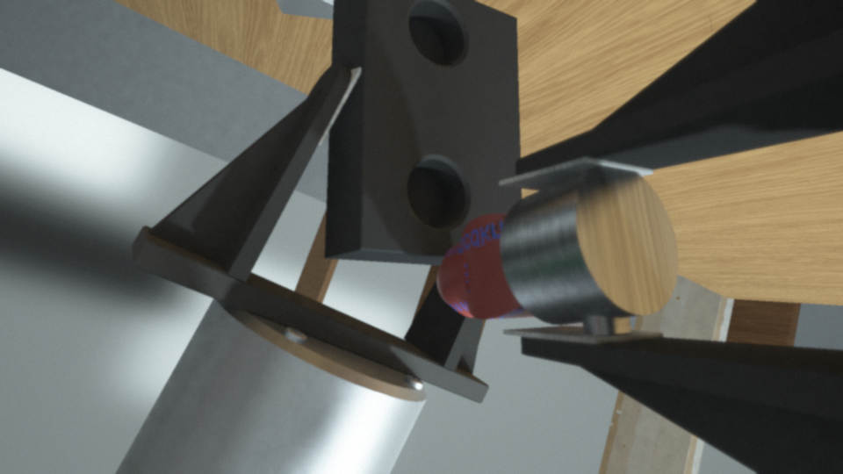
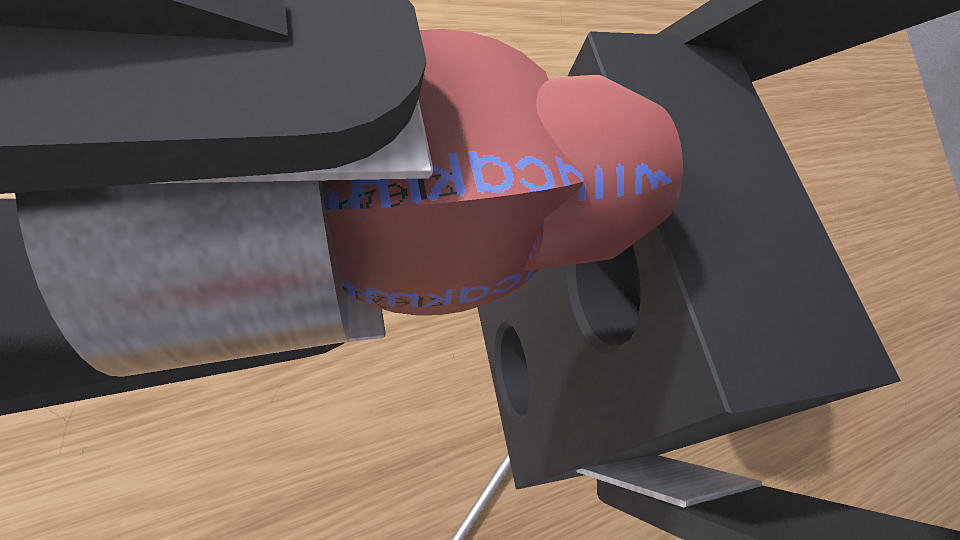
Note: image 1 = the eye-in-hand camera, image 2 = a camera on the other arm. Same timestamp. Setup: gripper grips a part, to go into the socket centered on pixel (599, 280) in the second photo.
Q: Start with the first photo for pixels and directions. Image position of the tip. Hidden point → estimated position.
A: [457, 283]
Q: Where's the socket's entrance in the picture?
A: [439, 192]
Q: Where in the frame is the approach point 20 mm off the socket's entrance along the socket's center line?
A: [492, 173]
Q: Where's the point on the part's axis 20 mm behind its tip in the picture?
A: [515, 267]
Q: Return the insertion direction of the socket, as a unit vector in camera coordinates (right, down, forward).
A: [-0.54, 0.13, 0.83]
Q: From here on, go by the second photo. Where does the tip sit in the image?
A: [650, 164]
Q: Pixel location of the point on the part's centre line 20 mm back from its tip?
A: [442, 185]
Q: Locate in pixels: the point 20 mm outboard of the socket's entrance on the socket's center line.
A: [447, 295]
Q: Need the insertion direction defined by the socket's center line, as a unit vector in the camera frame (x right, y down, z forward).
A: [0.95, -0.08, 0.30]
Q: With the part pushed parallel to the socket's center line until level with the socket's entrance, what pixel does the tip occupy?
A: [682, 163]
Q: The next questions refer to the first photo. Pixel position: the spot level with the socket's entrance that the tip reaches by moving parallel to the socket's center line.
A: [448, 283]
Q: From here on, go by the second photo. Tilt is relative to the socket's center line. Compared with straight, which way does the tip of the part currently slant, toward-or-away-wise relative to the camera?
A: Toward the camera
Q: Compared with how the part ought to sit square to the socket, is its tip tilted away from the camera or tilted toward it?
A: Toward it
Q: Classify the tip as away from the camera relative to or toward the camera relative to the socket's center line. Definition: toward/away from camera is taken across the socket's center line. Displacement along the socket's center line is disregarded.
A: Toward
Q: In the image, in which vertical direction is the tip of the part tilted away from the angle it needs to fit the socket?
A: Up
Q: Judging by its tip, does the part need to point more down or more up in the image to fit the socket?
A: down
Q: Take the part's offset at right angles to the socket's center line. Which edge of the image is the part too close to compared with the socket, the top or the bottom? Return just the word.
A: top
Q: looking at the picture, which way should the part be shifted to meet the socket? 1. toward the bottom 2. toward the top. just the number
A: 1
